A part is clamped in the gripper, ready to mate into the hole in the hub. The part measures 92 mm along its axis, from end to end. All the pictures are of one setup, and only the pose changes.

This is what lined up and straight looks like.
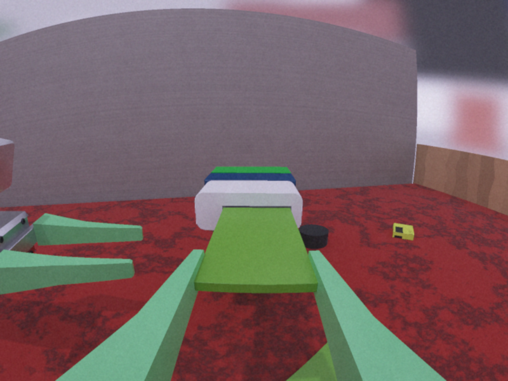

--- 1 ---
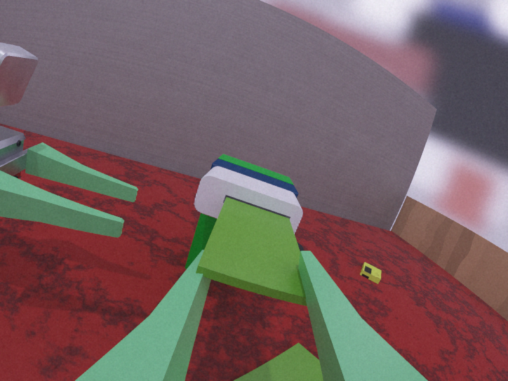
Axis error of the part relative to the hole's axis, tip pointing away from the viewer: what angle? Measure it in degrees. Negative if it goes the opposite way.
0

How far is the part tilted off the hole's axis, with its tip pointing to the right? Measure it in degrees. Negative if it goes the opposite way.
0

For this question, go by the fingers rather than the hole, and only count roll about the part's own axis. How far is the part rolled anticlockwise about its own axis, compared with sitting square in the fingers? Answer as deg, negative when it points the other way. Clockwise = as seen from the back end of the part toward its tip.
-19
